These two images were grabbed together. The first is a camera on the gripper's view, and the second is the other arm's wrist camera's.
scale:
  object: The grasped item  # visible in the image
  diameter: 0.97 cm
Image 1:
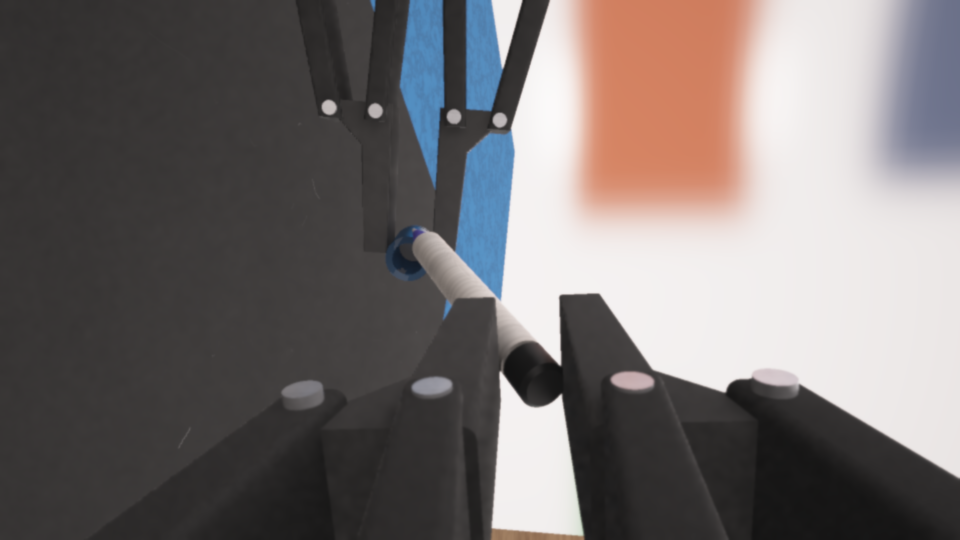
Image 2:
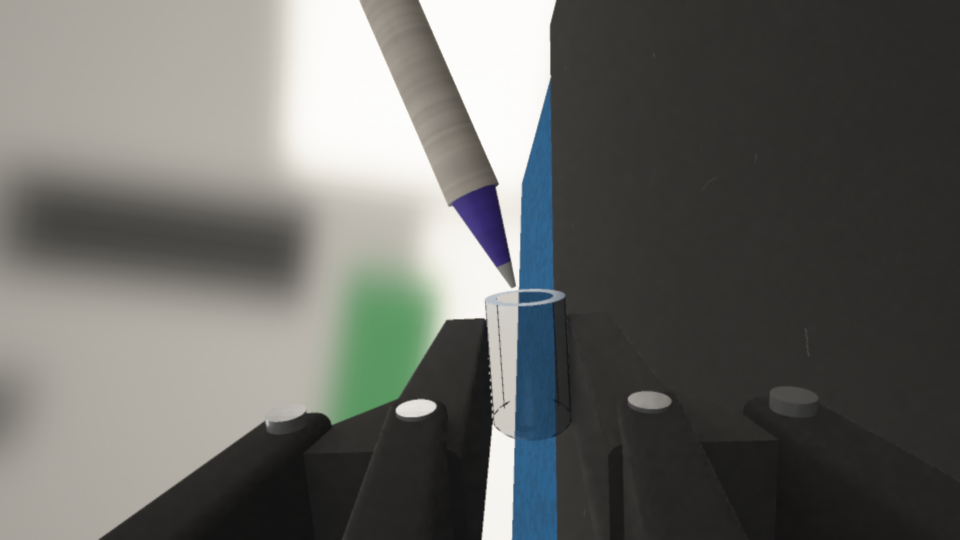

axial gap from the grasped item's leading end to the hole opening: 4.0 mm
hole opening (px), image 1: (408, 259)

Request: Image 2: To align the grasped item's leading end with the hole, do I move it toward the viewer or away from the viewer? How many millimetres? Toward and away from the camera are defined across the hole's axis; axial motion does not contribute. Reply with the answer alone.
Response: away, 10.9 mm

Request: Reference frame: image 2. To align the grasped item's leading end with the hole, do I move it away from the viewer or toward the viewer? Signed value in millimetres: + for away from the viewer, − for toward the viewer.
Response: 10.9
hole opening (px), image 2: (524, 297)
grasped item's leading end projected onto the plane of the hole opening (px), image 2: (515, 310)

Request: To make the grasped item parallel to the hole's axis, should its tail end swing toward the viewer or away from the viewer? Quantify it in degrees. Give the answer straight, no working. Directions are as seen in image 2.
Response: toward, 8°
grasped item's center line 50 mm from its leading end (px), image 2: (399, 24)

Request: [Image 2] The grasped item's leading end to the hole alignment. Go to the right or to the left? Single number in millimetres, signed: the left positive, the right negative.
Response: -1.8

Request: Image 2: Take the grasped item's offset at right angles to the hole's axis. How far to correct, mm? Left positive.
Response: -1.8 mm
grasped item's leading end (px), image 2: (513, 287)
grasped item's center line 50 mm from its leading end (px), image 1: (463, 289)
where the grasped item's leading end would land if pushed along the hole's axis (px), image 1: (414, 227)

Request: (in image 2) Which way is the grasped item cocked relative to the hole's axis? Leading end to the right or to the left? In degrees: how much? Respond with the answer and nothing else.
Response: right, 20°

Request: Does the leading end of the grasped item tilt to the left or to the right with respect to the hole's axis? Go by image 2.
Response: right
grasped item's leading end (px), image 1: (413, 229)
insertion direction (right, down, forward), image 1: [-0.02, -0.23, 0.97]
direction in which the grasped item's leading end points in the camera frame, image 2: [0.40, 0.92, -0.02]
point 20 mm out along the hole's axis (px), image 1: (401, 272)
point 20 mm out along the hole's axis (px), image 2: (518, 192)

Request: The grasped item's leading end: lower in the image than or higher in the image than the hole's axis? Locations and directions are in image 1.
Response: higher

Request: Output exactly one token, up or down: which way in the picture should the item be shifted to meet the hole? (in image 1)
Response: down
